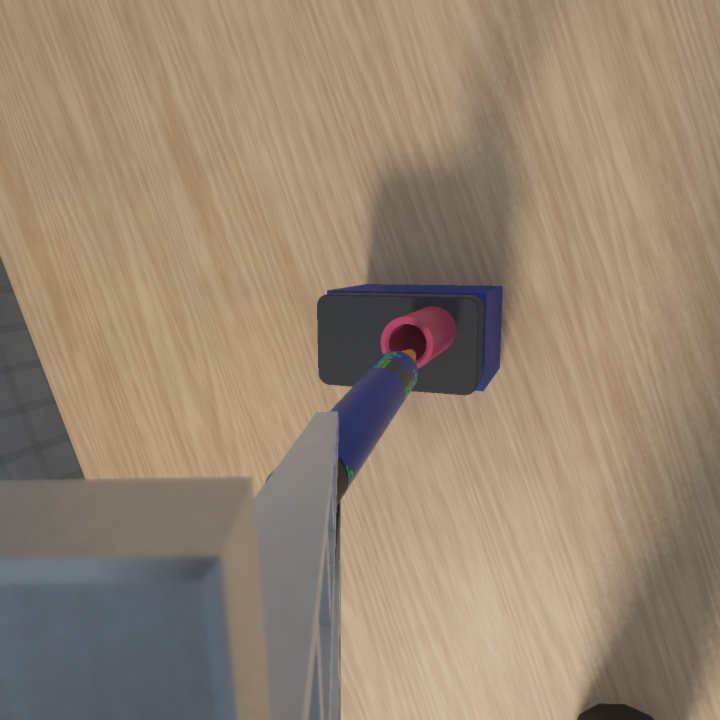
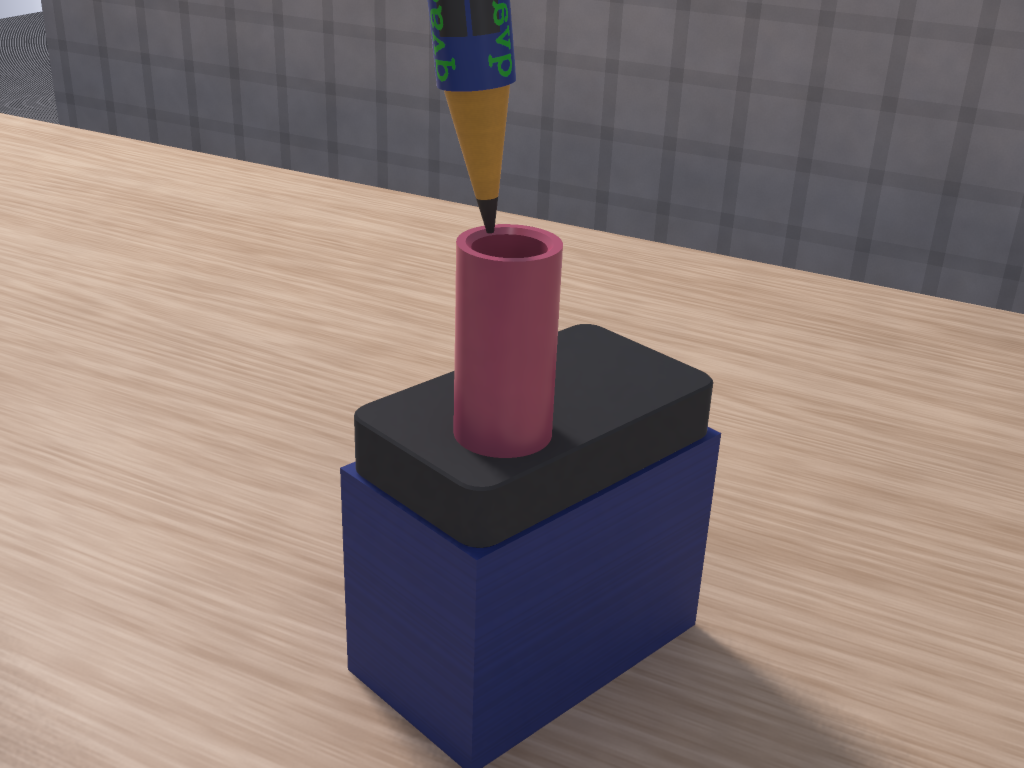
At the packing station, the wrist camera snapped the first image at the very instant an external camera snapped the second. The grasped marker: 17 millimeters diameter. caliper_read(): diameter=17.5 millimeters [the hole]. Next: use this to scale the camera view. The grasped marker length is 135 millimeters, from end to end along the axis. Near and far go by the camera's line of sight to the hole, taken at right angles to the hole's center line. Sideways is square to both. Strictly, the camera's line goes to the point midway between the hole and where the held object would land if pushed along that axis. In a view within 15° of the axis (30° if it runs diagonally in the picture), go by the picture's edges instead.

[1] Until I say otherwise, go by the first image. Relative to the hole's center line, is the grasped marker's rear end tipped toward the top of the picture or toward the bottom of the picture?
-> Down

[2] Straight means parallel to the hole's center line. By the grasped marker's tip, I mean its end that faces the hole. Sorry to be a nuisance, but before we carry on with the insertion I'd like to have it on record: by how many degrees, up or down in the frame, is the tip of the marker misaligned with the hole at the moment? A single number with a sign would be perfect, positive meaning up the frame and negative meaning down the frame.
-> +6.8°

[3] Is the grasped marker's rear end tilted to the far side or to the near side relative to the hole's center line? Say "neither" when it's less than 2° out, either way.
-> neither

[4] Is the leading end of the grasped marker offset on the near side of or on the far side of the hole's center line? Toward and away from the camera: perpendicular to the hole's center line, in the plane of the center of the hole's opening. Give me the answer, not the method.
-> Near side
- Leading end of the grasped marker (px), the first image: (413, 350)
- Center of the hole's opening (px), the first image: (406, 343)
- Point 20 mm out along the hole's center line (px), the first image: (393, 351)
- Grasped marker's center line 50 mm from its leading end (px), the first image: (386, 385)
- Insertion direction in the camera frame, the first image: [0.35, -0.17, 0.92]
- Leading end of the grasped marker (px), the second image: (490, 232)
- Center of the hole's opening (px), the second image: (509, 242)
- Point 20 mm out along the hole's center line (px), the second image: (512, 156)
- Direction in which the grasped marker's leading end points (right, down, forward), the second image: [0.08, 0.90, 0.43]
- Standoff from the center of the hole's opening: 2.7 mm
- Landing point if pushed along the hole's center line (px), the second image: (490, 243)
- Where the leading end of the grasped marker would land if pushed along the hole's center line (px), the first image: (415, 349)
